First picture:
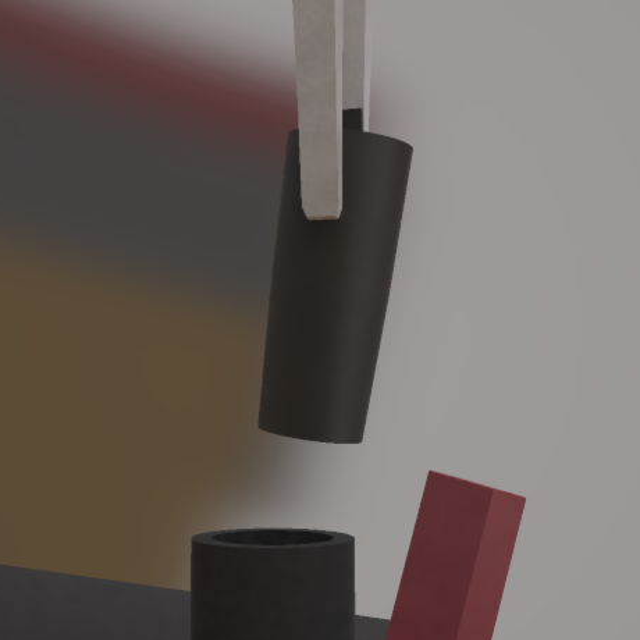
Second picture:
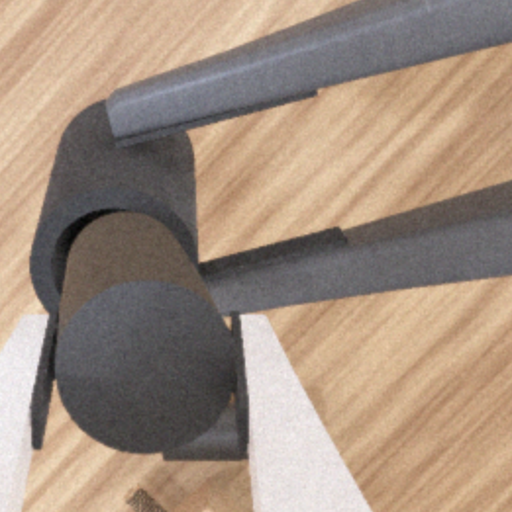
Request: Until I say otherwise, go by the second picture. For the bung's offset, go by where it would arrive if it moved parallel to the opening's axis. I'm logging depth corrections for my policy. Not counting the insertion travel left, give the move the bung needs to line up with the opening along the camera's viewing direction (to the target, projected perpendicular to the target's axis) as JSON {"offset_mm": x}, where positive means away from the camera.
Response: {"offset_mm": 5}
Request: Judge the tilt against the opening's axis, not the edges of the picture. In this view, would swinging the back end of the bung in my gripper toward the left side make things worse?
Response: No
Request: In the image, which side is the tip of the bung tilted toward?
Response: Left
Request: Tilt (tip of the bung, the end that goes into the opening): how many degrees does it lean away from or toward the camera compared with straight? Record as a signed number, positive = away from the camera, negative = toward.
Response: 10°
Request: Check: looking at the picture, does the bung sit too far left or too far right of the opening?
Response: Too far right
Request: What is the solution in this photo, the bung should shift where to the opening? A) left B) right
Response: A
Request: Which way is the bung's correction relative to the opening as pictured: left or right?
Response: Left
